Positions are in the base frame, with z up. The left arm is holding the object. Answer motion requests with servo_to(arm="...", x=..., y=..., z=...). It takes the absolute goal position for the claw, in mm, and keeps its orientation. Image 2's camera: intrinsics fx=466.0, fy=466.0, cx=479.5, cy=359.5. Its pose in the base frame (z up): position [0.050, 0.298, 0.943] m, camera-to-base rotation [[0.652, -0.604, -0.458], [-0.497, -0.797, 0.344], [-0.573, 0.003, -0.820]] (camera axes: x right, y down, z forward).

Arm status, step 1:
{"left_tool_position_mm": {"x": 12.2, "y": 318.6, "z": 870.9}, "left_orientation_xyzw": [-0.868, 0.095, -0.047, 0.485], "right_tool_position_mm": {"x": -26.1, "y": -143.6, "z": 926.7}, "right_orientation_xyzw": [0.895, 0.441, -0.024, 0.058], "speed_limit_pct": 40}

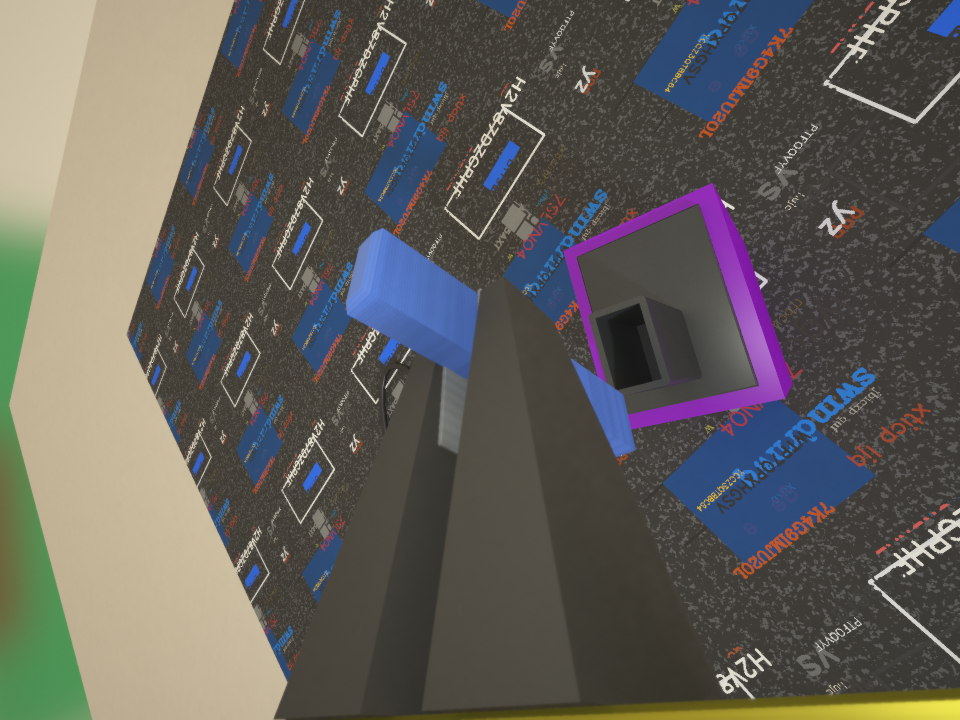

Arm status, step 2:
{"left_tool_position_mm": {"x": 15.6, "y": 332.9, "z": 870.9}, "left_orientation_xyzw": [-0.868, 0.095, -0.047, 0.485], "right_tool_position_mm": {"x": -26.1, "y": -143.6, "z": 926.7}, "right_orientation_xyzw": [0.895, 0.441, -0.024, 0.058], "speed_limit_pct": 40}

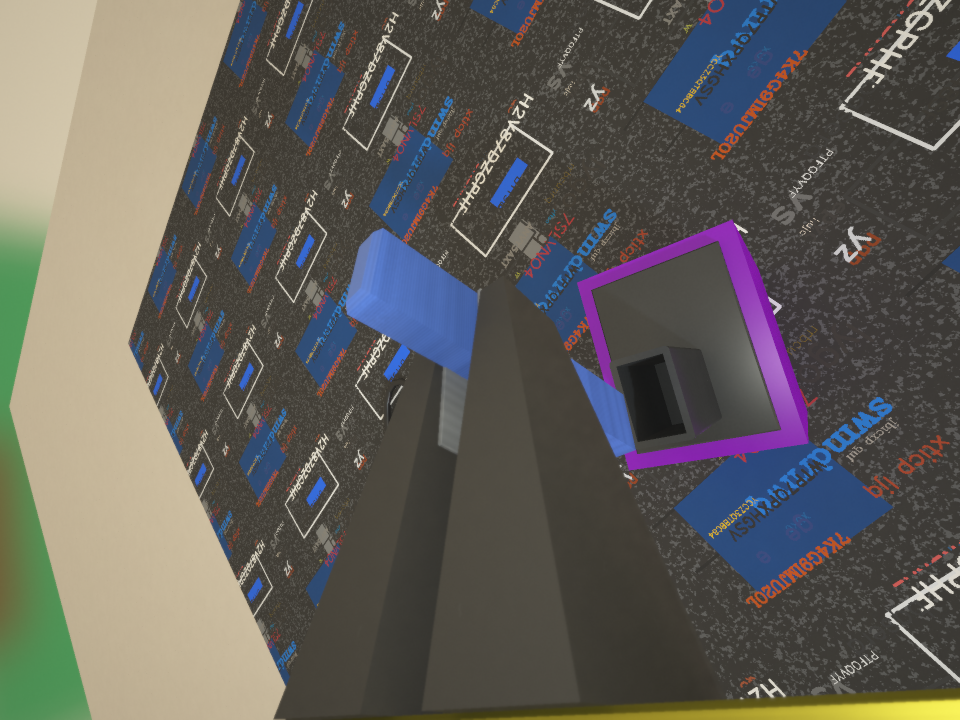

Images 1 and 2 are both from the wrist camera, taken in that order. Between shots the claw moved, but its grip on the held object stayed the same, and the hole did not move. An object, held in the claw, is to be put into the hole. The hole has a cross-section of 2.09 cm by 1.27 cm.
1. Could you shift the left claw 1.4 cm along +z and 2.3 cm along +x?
servo_to(arm="left", x=38.6, y=332.9, z=884.9)

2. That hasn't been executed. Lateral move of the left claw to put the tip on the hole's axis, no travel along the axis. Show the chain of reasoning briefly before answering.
Now at {"x": 15.6, "y": 332.9, "z": 870.9}
Move by {"x": 3.7, "y": 3.5, "z": 0.0}
x: 15.6 + 3.7 = 19.3
y: 332.9 + 3.5 = 336.4
z: 870.9 + 0.0 = 870.9
So: servo_to(arm="left", x=19.3, y=336.4, z=870.9)

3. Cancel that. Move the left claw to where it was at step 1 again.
servo_to(arm="left", x=12.2, y=318.6, z=870.9)
